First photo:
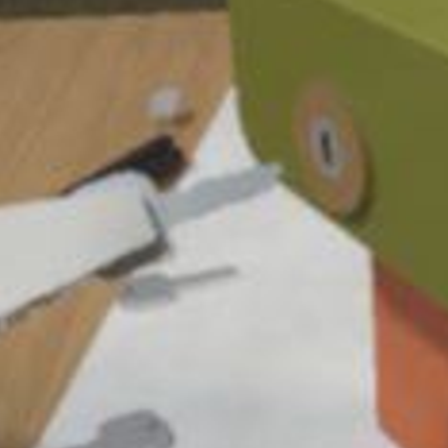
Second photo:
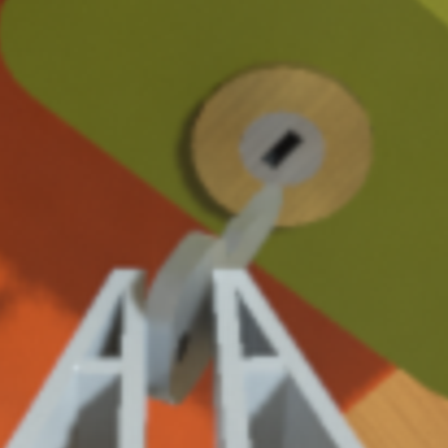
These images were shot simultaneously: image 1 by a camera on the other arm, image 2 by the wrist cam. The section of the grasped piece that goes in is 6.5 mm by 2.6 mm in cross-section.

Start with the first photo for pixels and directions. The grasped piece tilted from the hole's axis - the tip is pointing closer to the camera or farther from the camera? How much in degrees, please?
Closer, 17 degrees

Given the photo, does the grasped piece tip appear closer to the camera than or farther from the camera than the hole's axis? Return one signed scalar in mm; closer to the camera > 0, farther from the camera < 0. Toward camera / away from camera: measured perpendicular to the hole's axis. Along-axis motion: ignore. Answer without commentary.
-0.6

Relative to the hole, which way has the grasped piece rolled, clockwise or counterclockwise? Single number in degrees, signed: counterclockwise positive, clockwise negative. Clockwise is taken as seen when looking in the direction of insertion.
+39

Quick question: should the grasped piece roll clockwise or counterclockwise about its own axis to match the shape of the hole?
Clockwise

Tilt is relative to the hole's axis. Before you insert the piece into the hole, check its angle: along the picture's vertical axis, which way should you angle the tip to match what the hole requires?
Down

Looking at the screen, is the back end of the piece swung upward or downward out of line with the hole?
downward
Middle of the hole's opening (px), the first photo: [326, 148]
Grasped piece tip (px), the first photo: [280, 168]
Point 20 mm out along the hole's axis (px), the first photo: [236, 176]
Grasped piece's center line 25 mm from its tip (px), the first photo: [157, 212]
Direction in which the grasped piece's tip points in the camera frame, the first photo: [0.93, -0.33, 0.14]
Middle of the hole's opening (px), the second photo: [282, 149]
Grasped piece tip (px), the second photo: [274, 191]
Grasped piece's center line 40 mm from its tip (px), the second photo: [163, 350]
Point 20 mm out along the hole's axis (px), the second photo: [278, 221]
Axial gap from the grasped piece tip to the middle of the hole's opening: 10.6 mm
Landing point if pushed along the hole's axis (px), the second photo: [276, 154]
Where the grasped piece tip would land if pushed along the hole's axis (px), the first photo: [326, 153]

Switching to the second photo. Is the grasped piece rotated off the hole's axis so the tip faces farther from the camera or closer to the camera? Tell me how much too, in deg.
0 degrees
